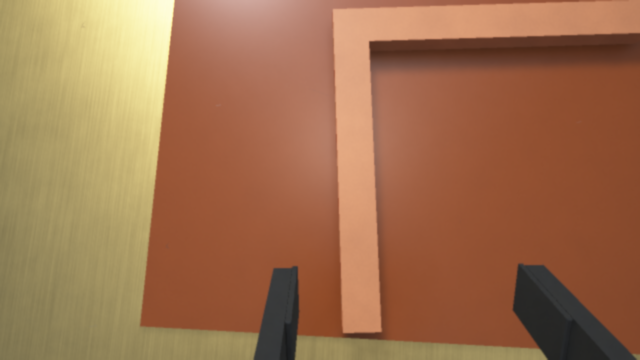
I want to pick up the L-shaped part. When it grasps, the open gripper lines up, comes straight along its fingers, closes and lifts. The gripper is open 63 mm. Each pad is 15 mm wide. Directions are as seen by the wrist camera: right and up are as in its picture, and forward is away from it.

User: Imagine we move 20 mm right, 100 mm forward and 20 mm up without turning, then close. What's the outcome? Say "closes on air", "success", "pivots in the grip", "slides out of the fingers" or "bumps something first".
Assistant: bumps something first

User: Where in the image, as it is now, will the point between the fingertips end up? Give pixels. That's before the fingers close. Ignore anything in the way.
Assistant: (407, 202)
